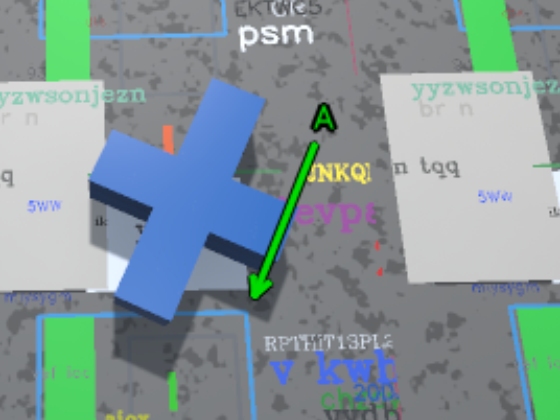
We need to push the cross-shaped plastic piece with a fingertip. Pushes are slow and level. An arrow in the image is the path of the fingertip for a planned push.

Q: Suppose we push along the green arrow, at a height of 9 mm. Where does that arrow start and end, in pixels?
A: From [314, 145] to [254, 295]

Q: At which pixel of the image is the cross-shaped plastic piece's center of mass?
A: [188, 202]

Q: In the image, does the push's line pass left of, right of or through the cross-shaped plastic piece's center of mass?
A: Right of it

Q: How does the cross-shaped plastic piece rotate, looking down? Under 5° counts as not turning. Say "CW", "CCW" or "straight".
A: CW
